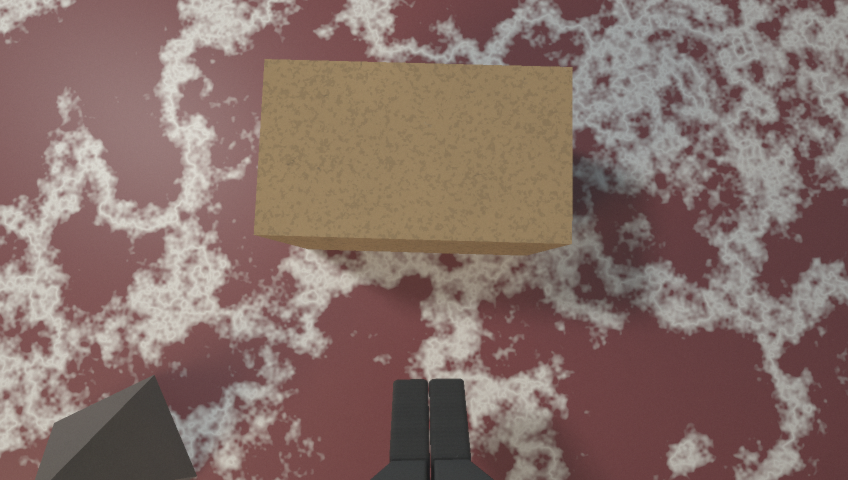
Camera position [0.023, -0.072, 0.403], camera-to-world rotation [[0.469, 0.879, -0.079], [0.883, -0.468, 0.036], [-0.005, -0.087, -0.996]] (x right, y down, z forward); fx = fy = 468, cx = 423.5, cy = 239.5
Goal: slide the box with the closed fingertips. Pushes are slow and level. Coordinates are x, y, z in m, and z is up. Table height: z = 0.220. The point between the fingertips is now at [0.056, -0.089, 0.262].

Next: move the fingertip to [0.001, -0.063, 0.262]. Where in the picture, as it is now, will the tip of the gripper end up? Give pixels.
[418, 202]

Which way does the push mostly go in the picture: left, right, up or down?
up

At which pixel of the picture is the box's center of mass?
[417, 173]

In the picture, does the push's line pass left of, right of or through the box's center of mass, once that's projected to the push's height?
Through it

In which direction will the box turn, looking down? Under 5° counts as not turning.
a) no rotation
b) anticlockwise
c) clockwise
a

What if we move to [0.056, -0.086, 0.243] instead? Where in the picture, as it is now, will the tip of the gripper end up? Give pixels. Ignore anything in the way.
[435, 388]

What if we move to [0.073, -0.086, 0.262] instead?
[464, 455]
